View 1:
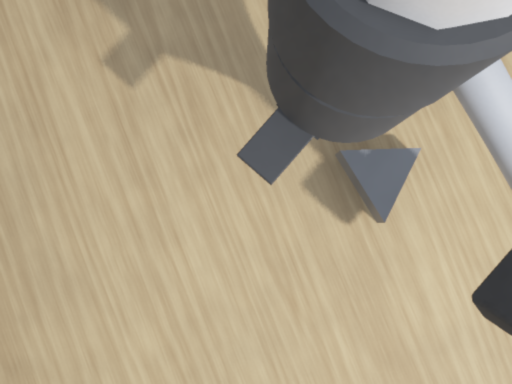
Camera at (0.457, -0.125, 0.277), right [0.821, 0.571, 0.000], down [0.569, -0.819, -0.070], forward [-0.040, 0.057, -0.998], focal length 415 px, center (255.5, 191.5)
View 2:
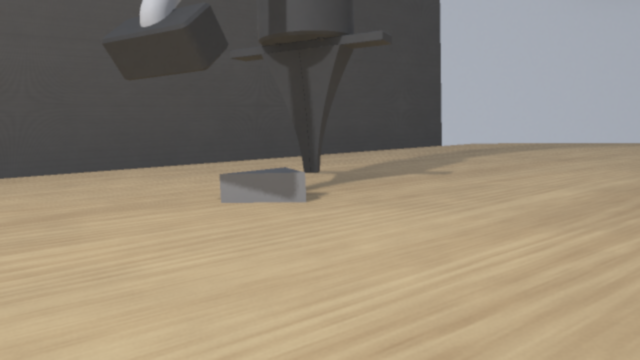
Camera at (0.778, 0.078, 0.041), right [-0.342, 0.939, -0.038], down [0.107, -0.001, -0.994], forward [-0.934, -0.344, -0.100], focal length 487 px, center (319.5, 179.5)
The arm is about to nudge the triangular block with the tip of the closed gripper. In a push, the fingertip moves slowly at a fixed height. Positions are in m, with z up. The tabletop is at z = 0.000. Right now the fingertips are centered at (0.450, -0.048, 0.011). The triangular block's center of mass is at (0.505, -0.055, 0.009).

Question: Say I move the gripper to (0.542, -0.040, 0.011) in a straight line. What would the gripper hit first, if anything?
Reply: The triangular block
